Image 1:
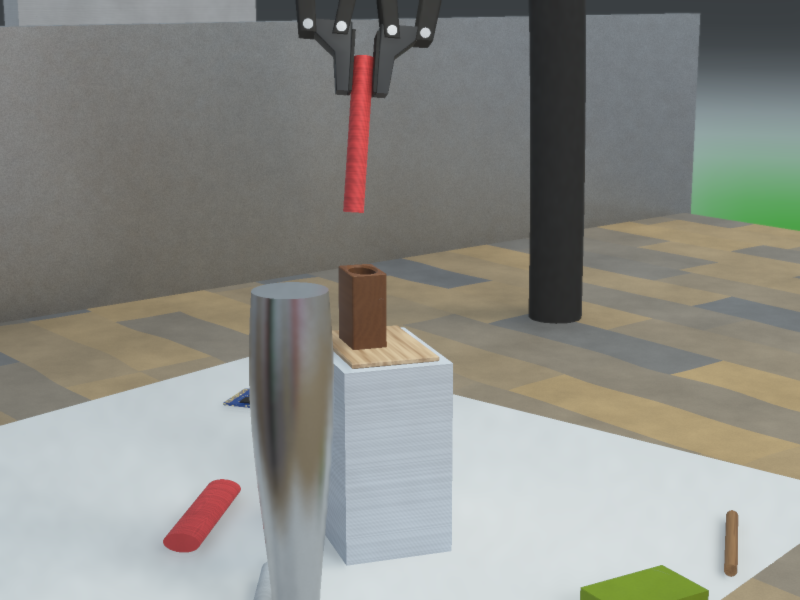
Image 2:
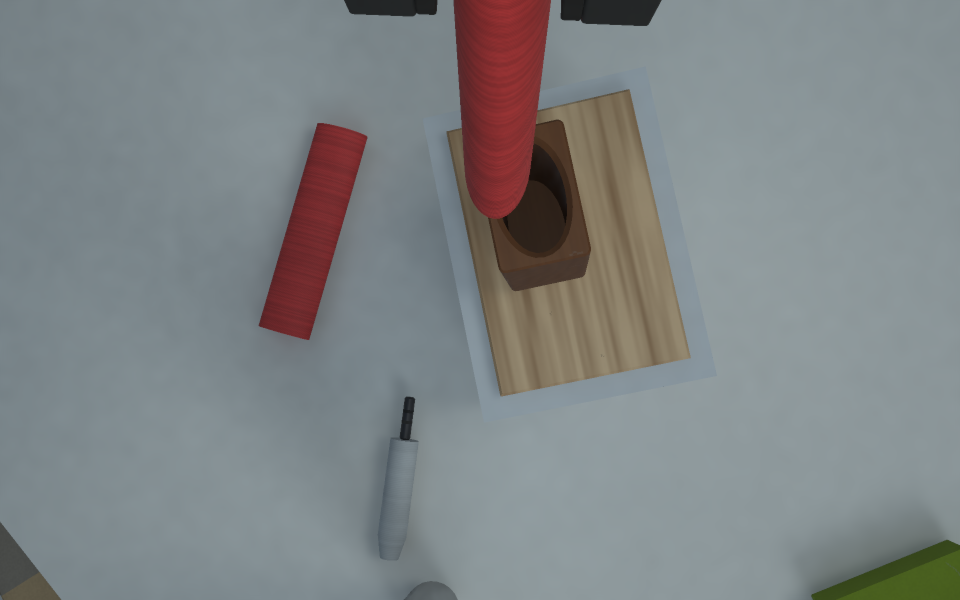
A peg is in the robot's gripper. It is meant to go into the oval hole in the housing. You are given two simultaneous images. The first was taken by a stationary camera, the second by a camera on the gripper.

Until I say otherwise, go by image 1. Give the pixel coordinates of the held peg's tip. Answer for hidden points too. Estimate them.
[353, 212]
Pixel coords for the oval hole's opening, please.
[362, 269]
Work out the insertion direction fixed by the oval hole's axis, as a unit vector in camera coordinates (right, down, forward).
[0.00, 0.98, 0.22]
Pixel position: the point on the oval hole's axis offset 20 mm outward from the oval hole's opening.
[361, 227]
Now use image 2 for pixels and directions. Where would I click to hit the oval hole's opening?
[531, 195]
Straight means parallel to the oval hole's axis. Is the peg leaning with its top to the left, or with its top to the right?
Top to the right
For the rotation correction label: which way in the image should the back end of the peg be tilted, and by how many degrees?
Left, 5°
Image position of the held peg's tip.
[497, 160]
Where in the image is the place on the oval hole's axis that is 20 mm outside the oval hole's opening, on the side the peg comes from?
[526, 168]
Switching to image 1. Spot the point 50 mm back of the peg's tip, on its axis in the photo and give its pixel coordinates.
[360, 103]
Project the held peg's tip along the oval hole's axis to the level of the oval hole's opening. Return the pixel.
[353, 270]
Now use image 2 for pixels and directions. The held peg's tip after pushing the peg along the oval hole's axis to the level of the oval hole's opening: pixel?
[509, 198]
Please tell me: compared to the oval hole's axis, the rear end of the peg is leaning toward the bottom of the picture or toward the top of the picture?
up
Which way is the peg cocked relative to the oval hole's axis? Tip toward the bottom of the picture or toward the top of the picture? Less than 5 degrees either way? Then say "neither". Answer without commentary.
down
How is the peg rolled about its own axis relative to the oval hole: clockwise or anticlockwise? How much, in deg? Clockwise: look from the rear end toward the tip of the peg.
clockwise, 14 degrees
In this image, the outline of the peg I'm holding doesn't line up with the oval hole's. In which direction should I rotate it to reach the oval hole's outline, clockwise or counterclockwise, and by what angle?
Counterclockwise, 14°.
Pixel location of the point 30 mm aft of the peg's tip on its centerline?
[500, 46]
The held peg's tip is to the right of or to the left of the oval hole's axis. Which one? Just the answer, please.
left
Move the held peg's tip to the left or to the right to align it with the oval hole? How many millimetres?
right, 3.8 mm
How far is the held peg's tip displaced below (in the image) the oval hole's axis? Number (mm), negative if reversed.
0.5
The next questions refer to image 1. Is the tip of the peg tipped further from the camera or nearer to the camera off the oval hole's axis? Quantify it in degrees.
nearer, 10 degrees
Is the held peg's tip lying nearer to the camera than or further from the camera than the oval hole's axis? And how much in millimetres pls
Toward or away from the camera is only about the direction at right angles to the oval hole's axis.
nearer, 0.8 mm
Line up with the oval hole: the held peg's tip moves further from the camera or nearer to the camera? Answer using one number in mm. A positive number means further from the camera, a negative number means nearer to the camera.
0.8
